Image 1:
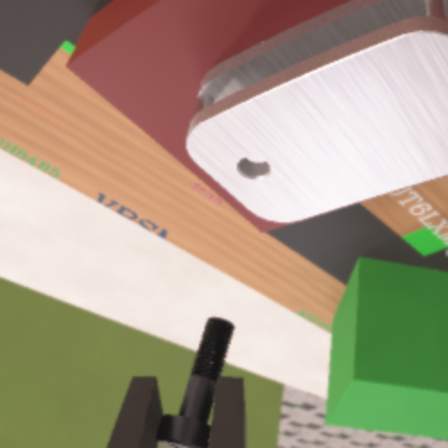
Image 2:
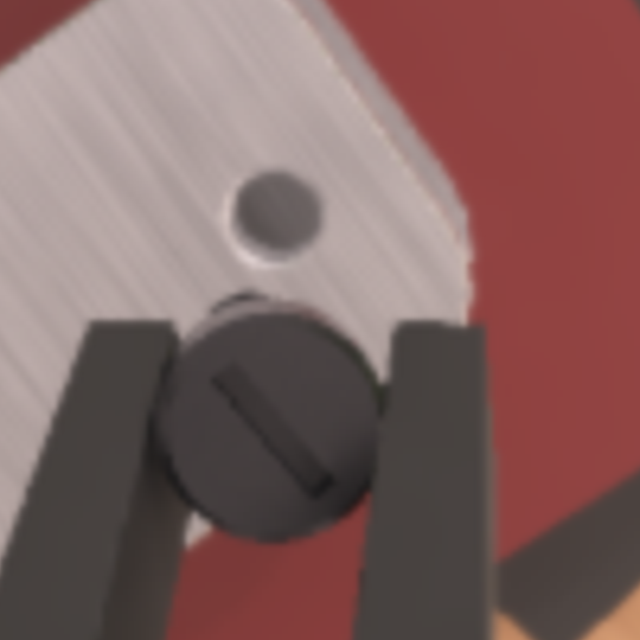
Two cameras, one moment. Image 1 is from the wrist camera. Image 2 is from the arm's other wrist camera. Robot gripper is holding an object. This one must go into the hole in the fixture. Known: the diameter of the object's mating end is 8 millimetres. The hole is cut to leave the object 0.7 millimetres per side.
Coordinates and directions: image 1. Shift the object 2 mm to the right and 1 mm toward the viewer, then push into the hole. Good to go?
Not yet. Swing the object's tail end 7° to the right and 6° toward the viewer, pivoting on its leading end. Then make that move, and slide it straight in.

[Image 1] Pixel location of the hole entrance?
(253, 168)

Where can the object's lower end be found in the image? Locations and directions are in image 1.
(221, 322)

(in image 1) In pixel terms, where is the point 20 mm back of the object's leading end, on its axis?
(199, 395)

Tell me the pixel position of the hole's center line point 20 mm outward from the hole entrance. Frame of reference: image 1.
(245, 221)

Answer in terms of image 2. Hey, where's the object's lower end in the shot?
(248, 340)

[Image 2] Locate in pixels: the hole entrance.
(274, 218)

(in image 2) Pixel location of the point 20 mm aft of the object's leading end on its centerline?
(261, 388)

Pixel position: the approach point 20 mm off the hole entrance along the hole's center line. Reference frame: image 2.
(257, 261)

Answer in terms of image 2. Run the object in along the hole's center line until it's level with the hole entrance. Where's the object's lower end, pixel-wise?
(296, 211)

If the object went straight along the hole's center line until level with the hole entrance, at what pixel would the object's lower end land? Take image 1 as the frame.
(246, 169)

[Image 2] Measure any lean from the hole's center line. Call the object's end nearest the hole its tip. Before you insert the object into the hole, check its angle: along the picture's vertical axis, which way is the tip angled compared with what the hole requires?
Down

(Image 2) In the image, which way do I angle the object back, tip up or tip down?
Tip up
